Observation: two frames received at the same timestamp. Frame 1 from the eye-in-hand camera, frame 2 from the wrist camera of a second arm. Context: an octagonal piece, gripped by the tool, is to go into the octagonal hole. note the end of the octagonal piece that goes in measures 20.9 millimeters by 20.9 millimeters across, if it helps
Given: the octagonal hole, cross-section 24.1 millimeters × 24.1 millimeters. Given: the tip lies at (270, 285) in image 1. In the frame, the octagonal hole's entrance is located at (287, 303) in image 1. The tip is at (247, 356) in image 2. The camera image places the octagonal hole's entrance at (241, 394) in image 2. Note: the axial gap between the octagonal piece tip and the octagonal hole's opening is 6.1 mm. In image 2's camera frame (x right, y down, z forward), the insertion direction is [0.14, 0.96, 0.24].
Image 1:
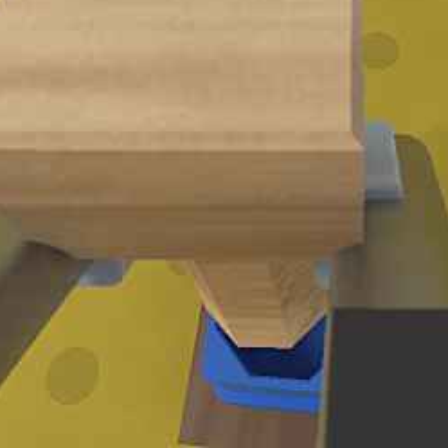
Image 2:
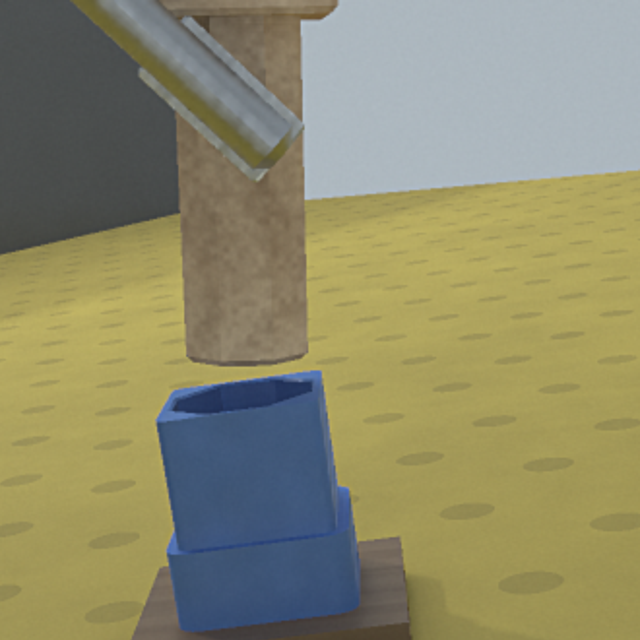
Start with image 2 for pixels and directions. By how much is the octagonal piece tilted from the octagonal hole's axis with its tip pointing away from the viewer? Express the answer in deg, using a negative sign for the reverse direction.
1

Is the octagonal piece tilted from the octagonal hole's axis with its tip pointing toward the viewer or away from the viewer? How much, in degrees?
away, 1 degree

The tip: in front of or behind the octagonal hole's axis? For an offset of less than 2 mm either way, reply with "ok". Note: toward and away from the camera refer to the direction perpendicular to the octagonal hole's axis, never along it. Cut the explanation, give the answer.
behind

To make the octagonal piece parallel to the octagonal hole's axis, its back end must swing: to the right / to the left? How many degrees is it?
left, 7 degrees

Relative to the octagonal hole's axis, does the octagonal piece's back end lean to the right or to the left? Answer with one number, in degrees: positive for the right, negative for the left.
7
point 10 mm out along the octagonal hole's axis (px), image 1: (282, 292)
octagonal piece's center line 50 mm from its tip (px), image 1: (230, 151)
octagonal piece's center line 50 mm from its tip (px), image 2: (237, 59)
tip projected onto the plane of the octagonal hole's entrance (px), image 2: (252, 390)
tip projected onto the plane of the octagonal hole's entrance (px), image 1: (273, 291)

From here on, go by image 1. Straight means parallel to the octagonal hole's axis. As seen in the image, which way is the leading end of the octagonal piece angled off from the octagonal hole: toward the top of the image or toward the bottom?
bottom
